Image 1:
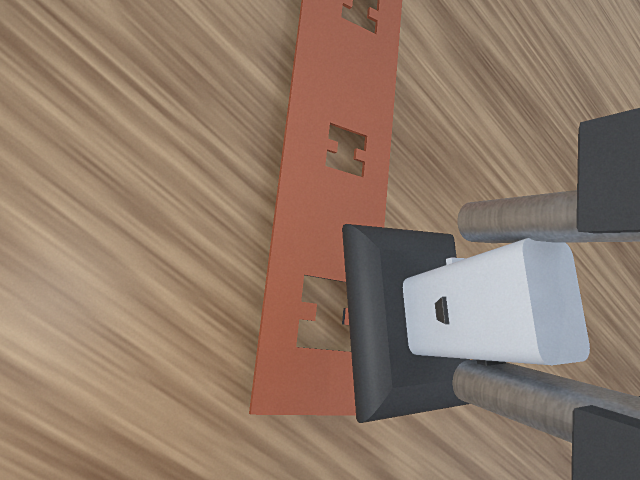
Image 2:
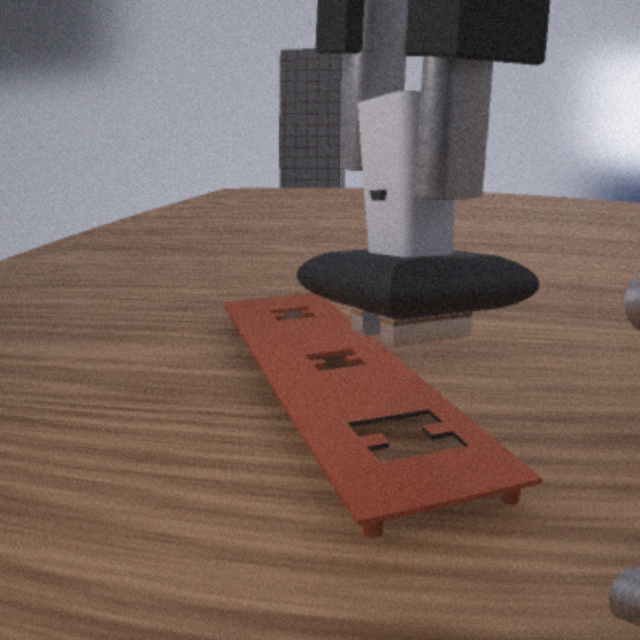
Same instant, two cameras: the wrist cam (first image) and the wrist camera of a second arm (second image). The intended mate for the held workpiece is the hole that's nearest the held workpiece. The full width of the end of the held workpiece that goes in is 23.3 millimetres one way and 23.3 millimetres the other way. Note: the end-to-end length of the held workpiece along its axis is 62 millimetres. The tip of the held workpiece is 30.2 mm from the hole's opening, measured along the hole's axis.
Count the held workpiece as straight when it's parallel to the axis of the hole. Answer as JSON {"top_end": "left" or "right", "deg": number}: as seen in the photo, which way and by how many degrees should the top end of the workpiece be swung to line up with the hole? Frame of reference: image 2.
{"top_end": "right", "deg": 1.7}
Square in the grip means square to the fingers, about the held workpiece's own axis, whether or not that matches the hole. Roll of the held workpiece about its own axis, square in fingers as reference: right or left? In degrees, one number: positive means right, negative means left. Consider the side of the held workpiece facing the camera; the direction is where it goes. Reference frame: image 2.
-0.3
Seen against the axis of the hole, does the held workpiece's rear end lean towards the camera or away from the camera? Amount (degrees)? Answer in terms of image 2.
Away, 6.0°
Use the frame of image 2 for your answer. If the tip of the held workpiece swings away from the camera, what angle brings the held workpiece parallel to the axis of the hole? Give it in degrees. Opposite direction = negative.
6.0
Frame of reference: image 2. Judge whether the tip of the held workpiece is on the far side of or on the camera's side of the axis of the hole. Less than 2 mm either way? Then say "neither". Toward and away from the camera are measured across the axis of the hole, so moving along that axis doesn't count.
neither
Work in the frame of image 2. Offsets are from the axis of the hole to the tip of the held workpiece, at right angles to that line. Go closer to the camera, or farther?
Farther.
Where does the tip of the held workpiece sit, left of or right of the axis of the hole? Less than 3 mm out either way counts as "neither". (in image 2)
neither
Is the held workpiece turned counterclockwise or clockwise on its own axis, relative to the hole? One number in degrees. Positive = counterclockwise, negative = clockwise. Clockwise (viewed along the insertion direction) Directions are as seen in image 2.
7.4
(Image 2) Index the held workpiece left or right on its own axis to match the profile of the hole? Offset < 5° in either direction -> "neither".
Left
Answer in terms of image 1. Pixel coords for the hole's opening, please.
(330, 314)
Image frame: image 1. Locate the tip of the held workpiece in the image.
(378, 320)
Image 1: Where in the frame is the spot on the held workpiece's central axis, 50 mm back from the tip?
(509, 305)
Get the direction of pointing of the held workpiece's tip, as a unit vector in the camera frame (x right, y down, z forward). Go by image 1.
[-0.52, 0.22, 0.83]
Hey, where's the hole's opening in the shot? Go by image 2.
(406, 433)
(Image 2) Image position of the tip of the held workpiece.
(410, 334)
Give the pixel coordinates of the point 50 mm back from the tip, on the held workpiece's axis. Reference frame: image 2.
(408, 144)
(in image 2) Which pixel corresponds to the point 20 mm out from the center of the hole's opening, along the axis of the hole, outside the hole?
(407, 368)
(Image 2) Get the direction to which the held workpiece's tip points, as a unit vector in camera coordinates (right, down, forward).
[0.00, 0.97, 0.25]
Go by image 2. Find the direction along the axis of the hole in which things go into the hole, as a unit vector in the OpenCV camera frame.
[-0.03, 0.94, 0.35]
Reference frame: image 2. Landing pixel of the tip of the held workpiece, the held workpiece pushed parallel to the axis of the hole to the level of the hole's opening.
(408, 436)
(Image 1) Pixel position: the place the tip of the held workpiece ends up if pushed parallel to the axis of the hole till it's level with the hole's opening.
(330, 318)
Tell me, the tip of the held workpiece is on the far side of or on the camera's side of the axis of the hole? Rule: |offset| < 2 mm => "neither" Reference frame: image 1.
neither
